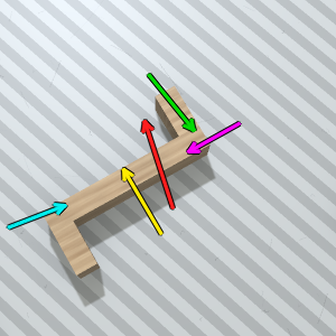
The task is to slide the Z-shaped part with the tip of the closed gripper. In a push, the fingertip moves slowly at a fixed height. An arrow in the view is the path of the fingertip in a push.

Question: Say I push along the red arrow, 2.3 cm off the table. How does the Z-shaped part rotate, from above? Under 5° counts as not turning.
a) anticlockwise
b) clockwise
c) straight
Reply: a
